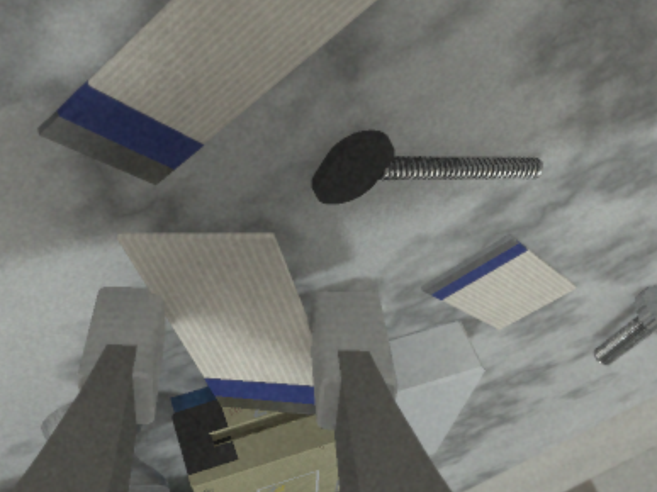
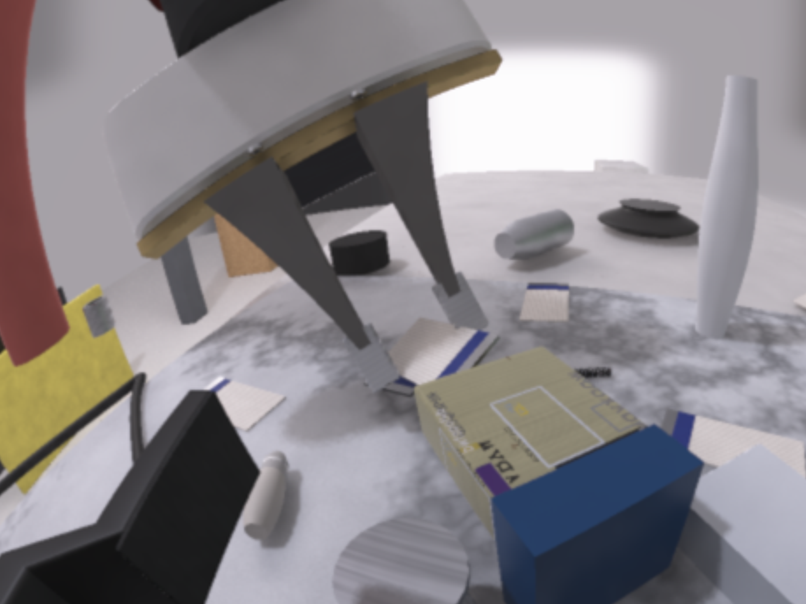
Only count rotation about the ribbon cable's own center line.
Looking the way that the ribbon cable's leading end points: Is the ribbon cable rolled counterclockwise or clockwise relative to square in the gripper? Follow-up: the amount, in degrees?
Clockwise, 13 degrees

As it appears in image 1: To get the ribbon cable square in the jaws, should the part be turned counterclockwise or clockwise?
Counterclockwise

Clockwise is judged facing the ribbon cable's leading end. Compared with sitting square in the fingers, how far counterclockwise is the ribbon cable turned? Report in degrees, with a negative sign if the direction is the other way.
13

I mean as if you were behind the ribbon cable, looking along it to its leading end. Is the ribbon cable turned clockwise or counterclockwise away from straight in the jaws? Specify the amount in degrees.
Clockwise, 13 degrees
